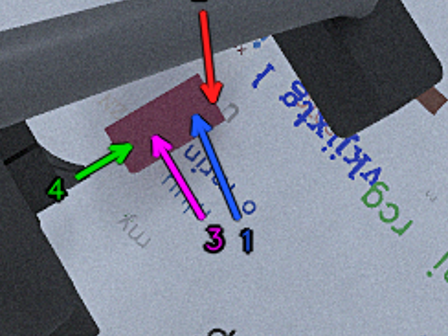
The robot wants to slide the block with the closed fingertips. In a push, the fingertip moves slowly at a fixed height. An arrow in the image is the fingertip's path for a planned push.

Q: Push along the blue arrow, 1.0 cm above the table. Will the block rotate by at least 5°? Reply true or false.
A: true
